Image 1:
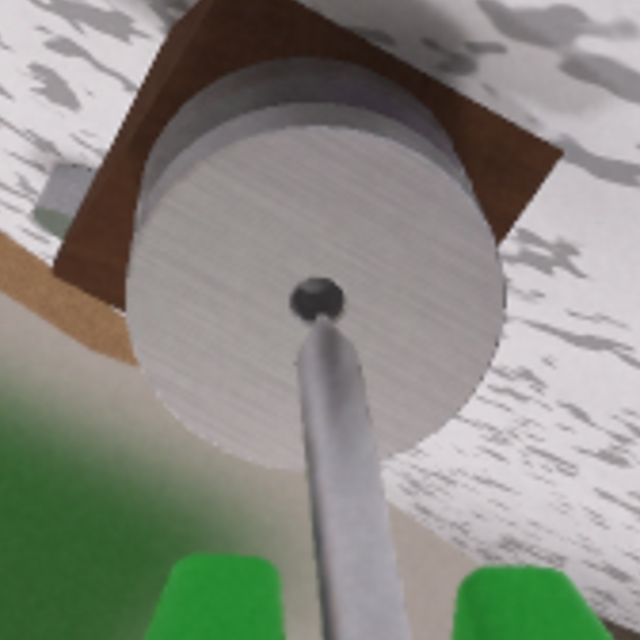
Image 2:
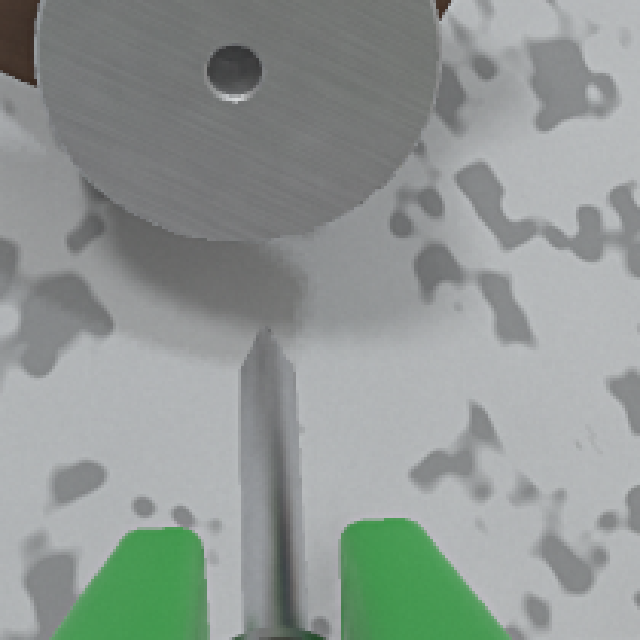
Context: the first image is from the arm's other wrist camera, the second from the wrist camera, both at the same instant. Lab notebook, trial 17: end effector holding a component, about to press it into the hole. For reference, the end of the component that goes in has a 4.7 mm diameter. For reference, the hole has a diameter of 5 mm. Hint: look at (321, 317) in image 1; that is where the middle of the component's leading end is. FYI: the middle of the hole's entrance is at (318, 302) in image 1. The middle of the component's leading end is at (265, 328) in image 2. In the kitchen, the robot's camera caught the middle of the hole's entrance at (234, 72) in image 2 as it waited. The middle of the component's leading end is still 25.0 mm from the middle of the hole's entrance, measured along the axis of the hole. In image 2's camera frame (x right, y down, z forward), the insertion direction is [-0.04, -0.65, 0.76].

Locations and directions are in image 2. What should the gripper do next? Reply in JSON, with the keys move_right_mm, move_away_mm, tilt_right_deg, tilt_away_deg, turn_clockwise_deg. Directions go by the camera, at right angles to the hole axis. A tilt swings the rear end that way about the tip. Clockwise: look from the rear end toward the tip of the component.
{"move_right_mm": -2.1, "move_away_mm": -11.3, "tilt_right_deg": 0, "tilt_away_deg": 0, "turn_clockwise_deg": 0}
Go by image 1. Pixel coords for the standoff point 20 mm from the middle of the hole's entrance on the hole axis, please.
(334, 413)
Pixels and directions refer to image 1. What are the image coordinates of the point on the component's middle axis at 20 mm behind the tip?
(342, 464)
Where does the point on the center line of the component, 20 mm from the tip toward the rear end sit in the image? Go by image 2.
(270, 473)
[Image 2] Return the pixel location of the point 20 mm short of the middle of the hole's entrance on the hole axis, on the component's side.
(236, 181)
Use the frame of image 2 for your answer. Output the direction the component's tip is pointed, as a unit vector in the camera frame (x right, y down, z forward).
[-0.04, -0.65, 0.76]
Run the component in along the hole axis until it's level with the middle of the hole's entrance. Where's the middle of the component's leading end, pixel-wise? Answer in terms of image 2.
(260, 182)
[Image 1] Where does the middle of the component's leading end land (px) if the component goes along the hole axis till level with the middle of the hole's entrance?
(304, 193)
